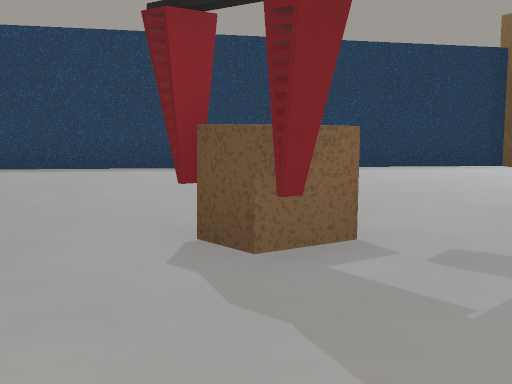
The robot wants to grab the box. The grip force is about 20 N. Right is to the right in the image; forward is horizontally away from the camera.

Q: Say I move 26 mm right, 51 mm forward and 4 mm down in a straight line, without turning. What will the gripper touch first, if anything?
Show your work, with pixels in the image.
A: Path of the gripper's tip: (235, 188) to (282, 187)
Height above the table: 29 mm to 25 mm
After 31 mm, a finger hits the box at (327, 125).
Answer: The box
